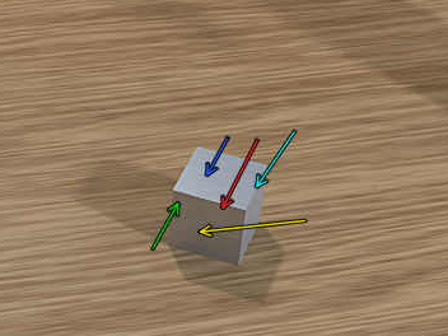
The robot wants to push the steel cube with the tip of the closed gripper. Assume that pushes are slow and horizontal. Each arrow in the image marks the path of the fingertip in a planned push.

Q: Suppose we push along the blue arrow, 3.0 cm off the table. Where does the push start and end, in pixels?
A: From [227, 137] to [207, 174]

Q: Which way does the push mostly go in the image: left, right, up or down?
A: down

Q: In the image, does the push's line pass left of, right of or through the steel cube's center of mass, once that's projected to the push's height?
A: Left of it

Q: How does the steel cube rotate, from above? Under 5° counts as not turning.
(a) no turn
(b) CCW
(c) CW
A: b
